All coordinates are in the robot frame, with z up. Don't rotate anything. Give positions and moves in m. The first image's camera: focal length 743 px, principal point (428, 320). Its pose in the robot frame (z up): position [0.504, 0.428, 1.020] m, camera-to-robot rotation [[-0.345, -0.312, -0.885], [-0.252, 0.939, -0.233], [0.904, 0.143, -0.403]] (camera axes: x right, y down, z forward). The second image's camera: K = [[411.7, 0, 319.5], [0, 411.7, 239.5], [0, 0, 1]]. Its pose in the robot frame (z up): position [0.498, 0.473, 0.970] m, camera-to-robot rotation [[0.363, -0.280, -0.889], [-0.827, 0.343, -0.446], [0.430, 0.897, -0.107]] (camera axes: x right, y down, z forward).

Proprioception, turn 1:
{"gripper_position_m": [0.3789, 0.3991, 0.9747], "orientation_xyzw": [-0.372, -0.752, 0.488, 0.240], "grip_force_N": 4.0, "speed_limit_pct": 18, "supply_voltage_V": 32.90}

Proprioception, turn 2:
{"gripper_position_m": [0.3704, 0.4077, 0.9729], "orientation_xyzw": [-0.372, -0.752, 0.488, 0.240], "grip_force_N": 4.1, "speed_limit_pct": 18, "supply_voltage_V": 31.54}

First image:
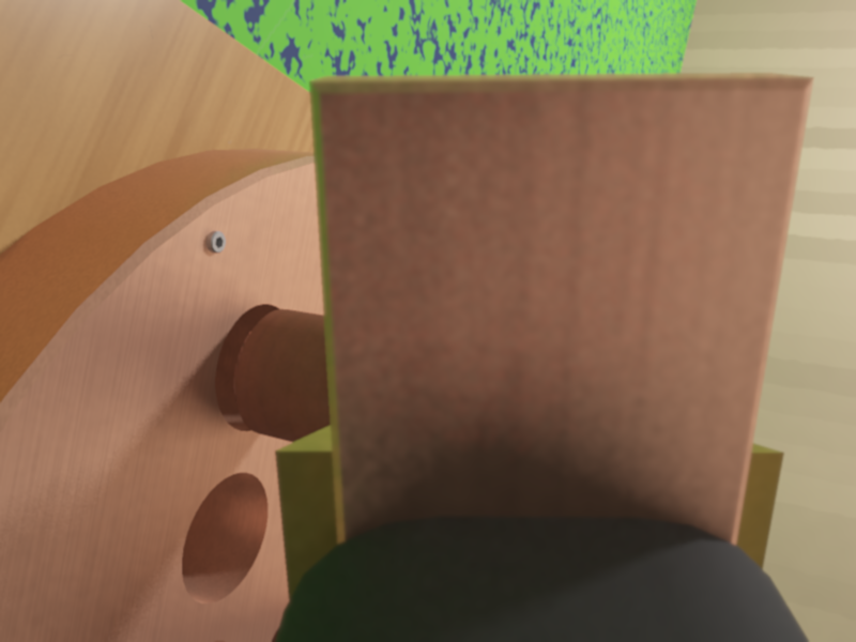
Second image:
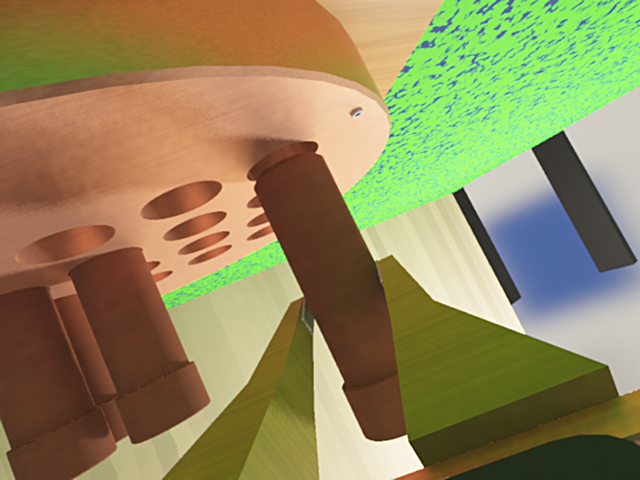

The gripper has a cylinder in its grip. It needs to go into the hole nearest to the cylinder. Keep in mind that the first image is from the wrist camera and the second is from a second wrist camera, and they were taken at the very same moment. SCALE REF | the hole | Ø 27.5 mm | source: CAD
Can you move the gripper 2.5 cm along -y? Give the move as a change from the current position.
[0.0000, -0.0250, 0.0000]
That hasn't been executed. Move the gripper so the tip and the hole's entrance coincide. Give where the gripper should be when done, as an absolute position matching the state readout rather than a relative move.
[0.3702, 0.4076, 0.9701]
